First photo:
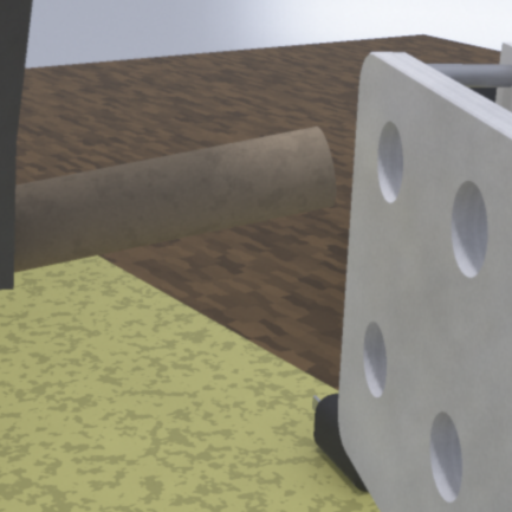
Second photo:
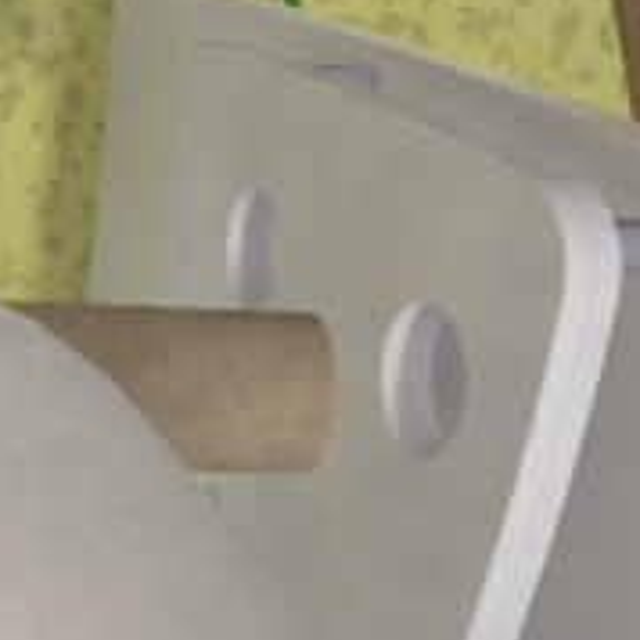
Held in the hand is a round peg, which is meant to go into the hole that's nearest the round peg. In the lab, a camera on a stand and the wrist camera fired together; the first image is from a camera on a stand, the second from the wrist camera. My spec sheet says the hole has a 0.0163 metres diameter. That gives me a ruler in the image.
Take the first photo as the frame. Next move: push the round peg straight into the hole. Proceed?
Not yet. Tilt the round peg's tail end 10° up in the image, pivoting on its tip. Shift the round peg 0.7 mm up in the image and 1.0 mm away from the camera. Then guide it straight in.
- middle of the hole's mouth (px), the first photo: [389, 162]
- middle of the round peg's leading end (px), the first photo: [323, 166]
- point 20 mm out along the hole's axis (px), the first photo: [292, 163]
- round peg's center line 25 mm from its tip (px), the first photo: [200, 191]
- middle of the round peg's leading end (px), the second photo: [307, 393]
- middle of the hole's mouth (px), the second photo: [422, 380]
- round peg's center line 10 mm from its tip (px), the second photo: [214, 390]
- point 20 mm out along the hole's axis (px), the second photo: [259, 385]
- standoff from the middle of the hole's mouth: 14.0 mm
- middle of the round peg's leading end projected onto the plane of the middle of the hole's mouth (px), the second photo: [418, 388]
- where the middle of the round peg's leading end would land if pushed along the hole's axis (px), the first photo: [391, 165]

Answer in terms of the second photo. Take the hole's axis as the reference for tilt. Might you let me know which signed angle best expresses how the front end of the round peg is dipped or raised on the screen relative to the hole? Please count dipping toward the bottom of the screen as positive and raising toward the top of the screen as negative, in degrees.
+3°

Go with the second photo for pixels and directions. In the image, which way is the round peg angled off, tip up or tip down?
Tip down

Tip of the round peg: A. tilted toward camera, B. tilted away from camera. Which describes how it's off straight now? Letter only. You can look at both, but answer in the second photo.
A

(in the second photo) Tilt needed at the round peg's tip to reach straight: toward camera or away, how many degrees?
Away, 10°
